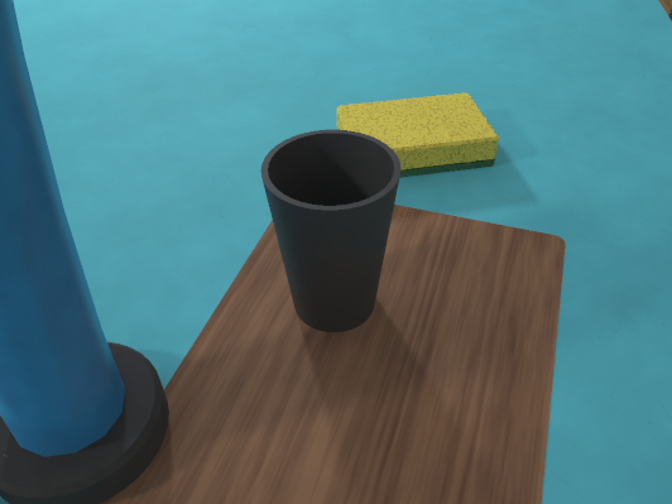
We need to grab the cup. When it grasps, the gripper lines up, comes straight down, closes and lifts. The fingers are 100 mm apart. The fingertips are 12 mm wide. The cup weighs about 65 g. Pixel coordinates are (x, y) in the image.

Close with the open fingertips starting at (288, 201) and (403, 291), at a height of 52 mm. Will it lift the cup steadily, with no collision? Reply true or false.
true
